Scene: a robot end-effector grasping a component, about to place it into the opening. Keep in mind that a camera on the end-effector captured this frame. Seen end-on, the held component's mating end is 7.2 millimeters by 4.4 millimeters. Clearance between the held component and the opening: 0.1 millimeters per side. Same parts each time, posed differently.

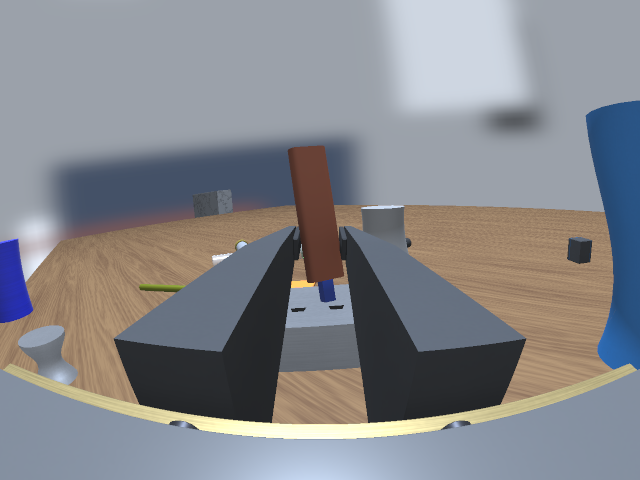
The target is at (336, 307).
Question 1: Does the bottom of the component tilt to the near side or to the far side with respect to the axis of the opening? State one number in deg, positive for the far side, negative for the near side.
-8
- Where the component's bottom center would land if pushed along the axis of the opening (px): (329, 306)
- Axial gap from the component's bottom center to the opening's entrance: 3 mm

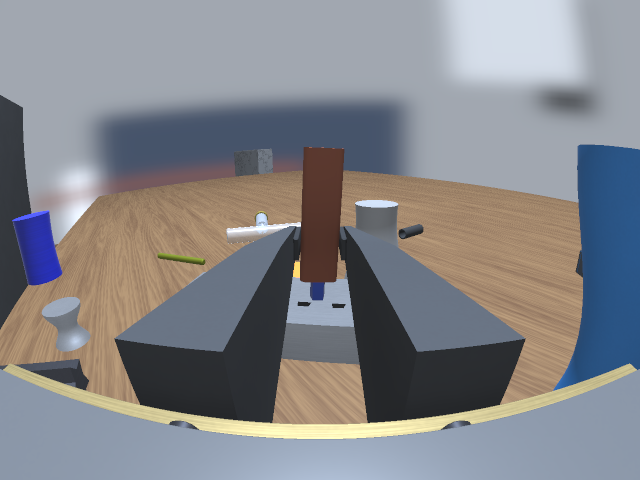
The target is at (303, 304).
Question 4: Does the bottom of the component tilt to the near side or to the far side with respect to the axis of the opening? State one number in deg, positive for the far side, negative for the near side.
1
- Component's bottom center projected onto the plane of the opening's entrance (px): (317, 307)
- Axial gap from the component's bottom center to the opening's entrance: 5 mm

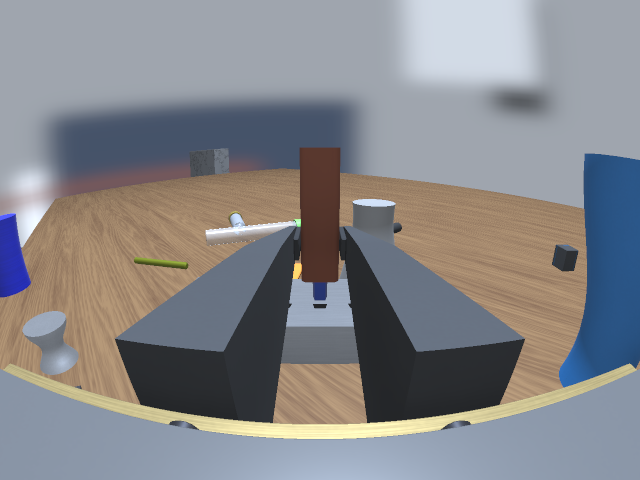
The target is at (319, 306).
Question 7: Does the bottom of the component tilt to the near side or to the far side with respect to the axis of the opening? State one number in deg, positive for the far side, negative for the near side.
0
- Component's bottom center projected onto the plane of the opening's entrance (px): (319, 306)
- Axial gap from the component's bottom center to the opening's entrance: 4 mm

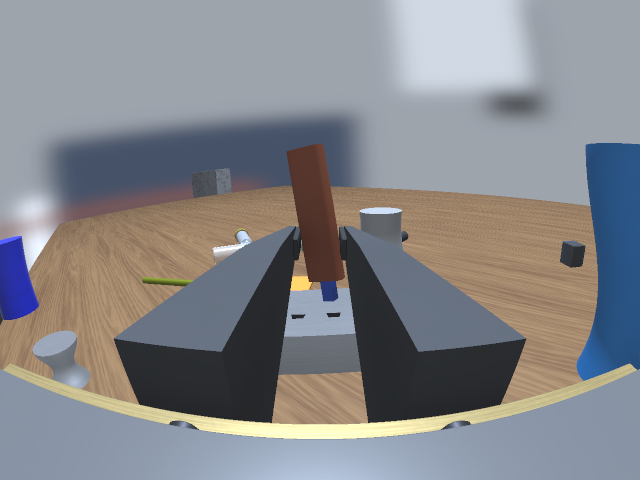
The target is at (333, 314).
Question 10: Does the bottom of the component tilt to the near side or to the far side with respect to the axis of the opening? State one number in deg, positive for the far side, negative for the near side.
-6
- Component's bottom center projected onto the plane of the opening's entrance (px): (330, 317)
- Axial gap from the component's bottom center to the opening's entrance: 10 mm

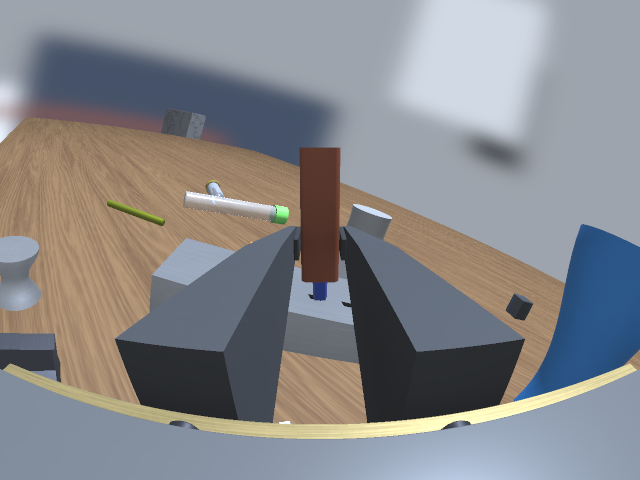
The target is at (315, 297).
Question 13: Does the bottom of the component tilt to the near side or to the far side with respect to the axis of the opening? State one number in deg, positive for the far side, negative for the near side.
3
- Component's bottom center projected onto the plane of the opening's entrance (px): (319, 300)
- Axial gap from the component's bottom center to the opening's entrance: 1 mm

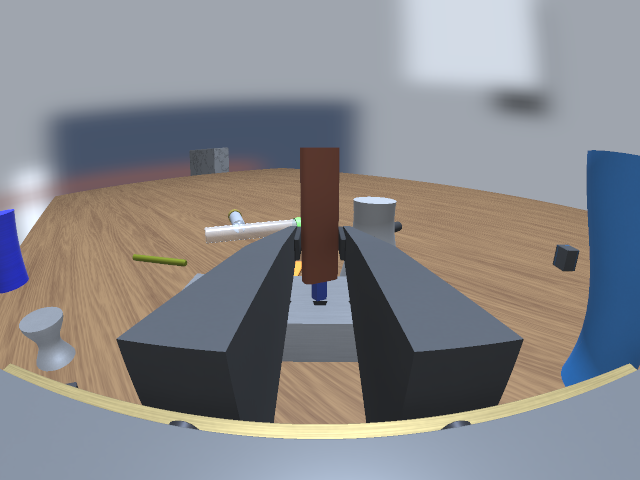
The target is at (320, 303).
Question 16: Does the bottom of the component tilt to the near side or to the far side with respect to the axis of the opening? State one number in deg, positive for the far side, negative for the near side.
0
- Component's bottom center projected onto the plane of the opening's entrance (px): (319, 302)
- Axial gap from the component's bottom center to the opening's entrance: 2 mm

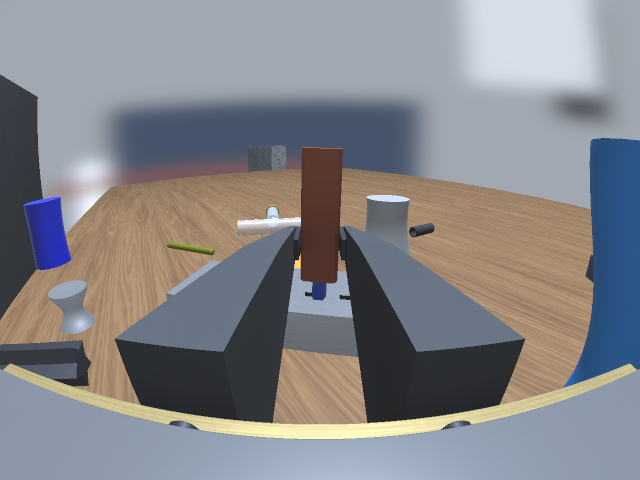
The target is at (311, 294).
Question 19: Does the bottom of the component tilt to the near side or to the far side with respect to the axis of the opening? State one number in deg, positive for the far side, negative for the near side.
2
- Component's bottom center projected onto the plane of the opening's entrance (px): (318, 298)
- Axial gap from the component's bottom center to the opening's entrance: 0 mm

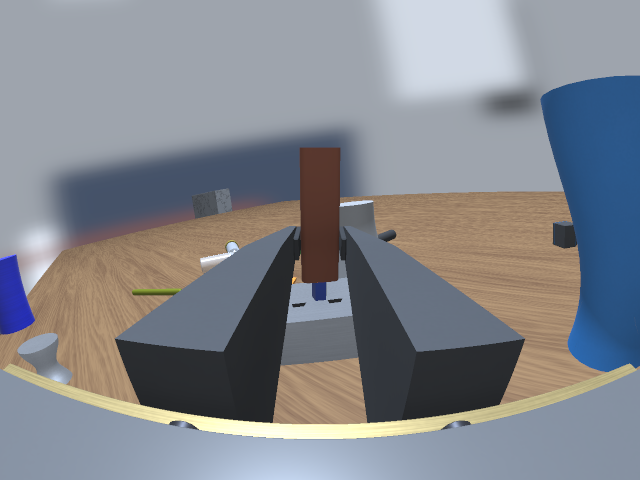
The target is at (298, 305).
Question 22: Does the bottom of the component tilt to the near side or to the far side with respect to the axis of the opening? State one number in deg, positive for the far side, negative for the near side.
7
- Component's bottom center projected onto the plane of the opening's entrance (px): (320, 300)
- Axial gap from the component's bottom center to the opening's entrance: 1 mm
